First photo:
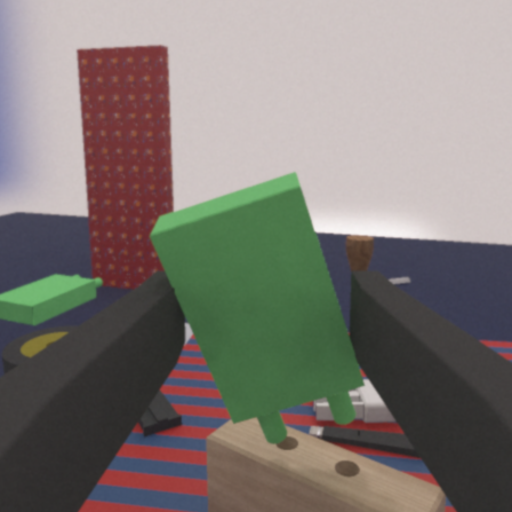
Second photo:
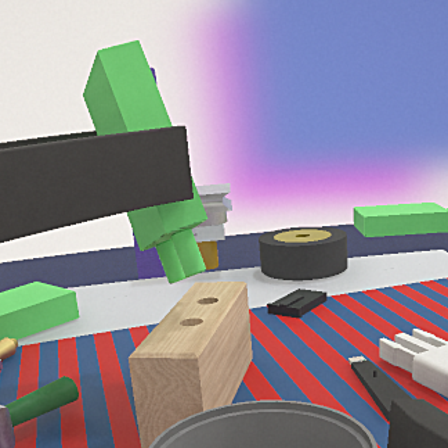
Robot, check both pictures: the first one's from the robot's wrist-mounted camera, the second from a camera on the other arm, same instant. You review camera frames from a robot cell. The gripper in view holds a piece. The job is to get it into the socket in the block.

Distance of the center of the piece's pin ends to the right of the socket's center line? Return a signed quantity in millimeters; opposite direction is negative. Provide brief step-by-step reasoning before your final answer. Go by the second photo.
Tip at (187, 277), socket at (199, 311)
Gap along the axis ≈ 12.3 mm
Pushed straight in, it lands at (190, 311)
Its miss has a component of 9.0 px to the left
Scale that way ≈ 2.82 px/mm
Offset = 9.0 / 2.82 = 3.2 mm
Answer: -3.2
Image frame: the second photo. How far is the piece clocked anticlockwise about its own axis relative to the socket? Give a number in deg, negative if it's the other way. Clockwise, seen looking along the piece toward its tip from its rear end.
+35
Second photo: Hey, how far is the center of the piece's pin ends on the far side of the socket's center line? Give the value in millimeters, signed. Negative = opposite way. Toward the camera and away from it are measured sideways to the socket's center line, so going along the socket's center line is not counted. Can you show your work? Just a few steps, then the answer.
The second photo: tip at (187, 277), socket at (199, 311)
The first photo: tip at (311, 426), socket at (315, 455)
Let g be the gap along the axis, d the offset away from the second photo's camera, and s the offset to the right in the second photo
s ≈ -3.2 mm
In the second photo it looks 12.0 mm out along the axis: 0.95 g + 0.31 d = 12.0
In the first photo it looks -1.8 mm across the axis (right is positive): -0.98 d + 0.22 s = -1.8
Solving: g = 12.3 mm, d = 1.1 mm
Answer: +1.1
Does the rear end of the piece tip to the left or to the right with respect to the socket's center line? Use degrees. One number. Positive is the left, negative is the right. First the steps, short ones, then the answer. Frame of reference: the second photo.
Tip at (187, 277)
50 mm back along its center line: (137, 146)
If it were straight, that would be at (171, 134)
The difference has a component of 35.8 px to the left
At about 2.9 px/mm, that's 35.8 / 2.9 = 12.3 mm
Its rear end leans asin(12.3 / 50) = 14° that way, so its tip points to the right
Answer: +14
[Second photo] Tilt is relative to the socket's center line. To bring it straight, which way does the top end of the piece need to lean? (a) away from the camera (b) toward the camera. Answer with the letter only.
b
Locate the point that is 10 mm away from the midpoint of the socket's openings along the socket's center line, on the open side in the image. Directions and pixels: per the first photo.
(316, 428)
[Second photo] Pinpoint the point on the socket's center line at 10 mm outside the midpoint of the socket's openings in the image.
(197, 283)
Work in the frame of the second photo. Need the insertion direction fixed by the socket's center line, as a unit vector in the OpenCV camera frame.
[0.11, 0.93, 0.34]
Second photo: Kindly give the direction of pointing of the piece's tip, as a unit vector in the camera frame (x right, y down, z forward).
[0.35, 0.93, 0.07]
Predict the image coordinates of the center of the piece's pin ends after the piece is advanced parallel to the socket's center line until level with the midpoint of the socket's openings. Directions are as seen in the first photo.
(310, 460)
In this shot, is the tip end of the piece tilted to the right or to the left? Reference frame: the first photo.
It's tilted to the right.
